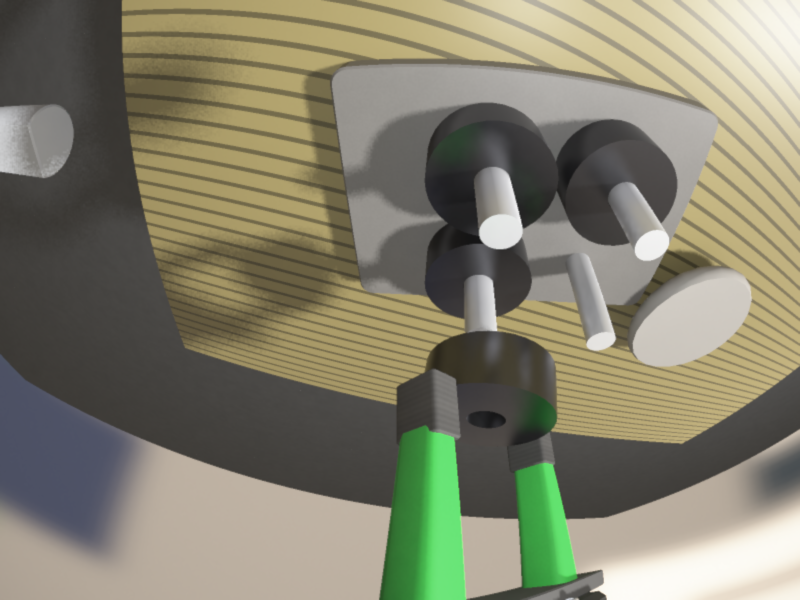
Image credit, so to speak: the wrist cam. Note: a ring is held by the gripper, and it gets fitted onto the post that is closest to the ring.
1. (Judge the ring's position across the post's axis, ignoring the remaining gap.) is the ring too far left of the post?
no
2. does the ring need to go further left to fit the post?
yes
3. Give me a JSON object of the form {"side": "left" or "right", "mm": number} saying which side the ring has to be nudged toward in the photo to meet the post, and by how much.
{"side": "left", "mm": 2.8}
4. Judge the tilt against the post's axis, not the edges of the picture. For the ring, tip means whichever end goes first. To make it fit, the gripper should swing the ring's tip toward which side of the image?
Left
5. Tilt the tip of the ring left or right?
Left
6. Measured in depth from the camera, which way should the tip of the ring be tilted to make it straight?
Toward the camera
